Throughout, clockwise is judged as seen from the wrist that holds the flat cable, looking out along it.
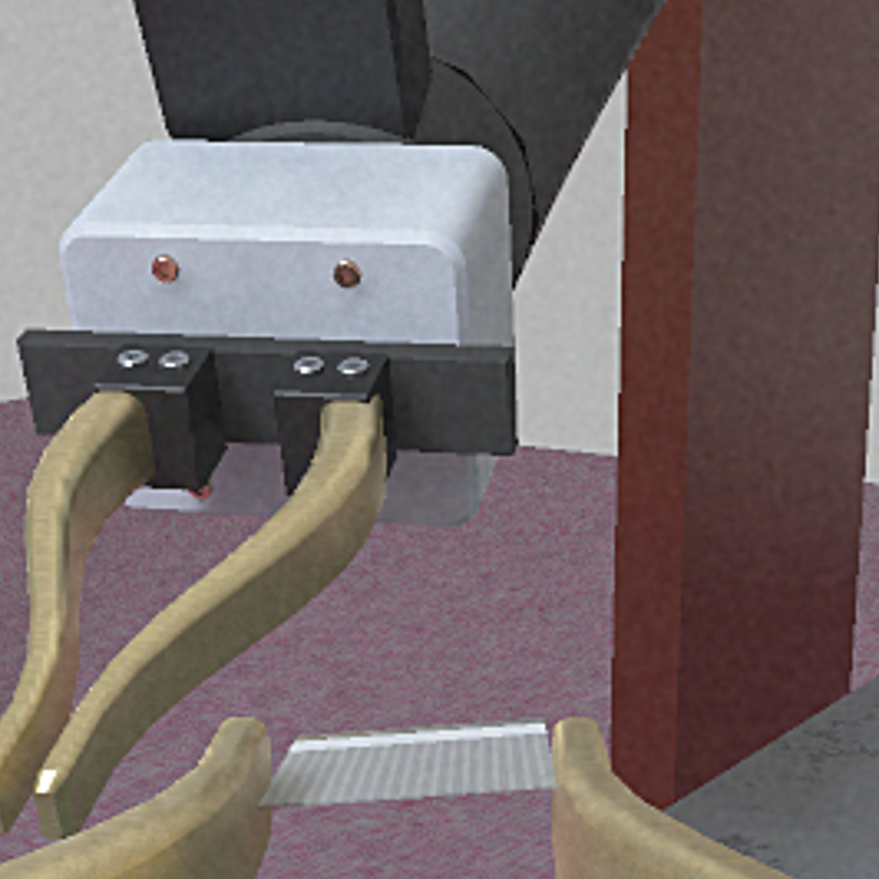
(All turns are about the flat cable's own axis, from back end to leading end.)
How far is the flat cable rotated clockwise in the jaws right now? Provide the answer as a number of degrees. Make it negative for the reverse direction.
-4
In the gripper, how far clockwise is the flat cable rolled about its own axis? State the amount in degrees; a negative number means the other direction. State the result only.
-4
